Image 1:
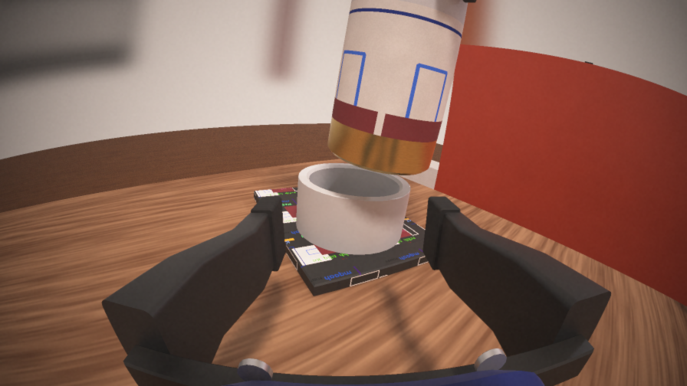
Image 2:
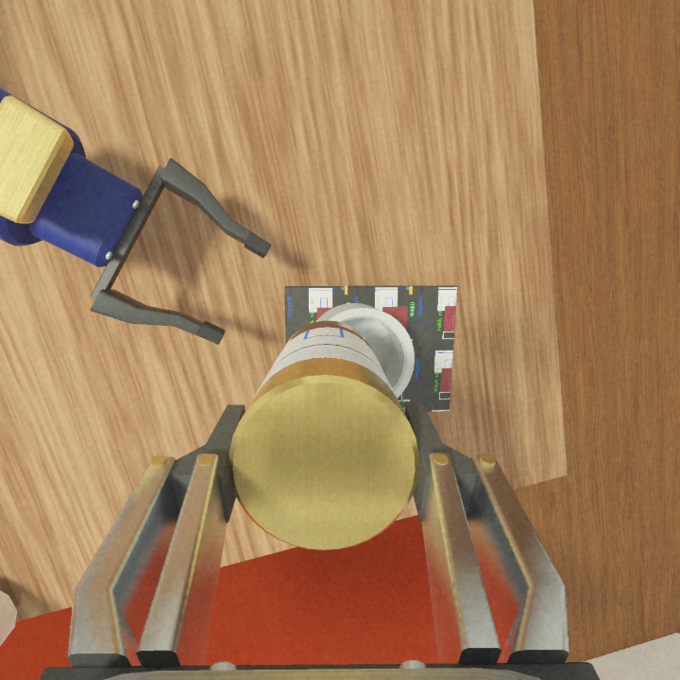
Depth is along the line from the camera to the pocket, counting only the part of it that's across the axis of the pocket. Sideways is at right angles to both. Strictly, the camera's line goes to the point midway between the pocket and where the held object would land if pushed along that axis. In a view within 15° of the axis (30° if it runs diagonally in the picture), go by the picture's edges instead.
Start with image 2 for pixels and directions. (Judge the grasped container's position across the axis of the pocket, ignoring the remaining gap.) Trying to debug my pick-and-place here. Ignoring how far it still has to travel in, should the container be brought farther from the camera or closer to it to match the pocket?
Farther
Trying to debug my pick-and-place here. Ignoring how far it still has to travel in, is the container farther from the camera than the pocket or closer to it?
Closer
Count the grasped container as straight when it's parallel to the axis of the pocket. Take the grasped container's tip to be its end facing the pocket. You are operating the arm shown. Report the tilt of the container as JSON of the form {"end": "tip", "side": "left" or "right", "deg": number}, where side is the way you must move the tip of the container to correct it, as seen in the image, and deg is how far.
{"end": "tip", "side": "left", "deg": 6}
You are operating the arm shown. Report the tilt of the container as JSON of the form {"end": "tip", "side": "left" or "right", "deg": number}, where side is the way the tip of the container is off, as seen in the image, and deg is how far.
{"end": "tip", "side": "right", "deg": 6}
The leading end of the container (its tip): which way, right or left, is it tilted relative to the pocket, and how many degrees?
Right, 6°
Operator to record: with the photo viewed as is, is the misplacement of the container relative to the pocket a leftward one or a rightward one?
Leftward
